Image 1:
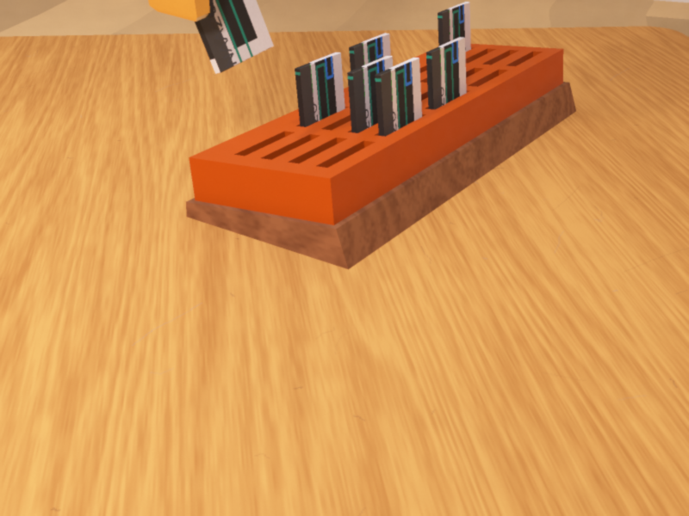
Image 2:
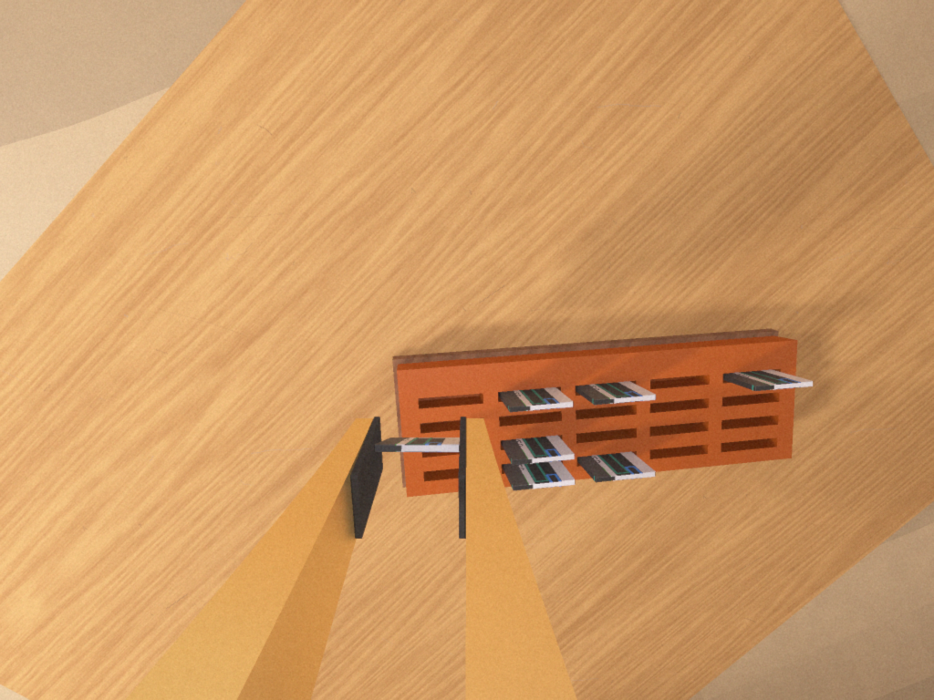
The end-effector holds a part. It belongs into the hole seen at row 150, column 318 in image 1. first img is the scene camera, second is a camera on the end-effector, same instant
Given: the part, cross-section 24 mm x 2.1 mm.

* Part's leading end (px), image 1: [245, 60]
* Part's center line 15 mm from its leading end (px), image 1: [226, 10]
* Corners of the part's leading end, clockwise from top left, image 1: [215, 74], [269, 47], [273, 46], [220, 73]
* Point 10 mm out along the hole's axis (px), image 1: [315, 118]
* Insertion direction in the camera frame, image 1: [0.07, 0.91, 0.40]
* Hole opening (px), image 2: [454, 449]
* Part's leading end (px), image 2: [426, 440]
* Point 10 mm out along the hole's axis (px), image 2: [456, 458]
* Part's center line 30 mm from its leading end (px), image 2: [417, 447]
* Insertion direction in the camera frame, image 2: [-0.11, -0.16, 0.98]
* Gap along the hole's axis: 0.0293 m
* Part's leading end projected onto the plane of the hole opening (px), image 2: [423, 416]
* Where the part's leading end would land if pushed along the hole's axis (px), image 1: [256, 155]
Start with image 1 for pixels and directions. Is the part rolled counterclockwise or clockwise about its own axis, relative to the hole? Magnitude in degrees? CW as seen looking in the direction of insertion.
Clockwise, 4°
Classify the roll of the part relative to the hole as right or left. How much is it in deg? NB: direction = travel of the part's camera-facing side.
Left, 4°
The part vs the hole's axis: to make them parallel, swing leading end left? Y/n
Yes
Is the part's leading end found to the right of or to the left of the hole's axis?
Left
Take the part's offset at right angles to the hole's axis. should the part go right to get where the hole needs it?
yes
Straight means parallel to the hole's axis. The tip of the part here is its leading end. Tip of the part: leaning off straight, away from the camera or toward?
Toward
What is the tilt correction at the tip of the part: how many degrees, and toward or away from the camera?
6° away from the camera
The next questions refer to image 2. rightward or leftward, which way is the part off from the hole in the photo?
leftward
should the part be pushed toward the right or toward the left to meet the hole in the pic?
toward the right
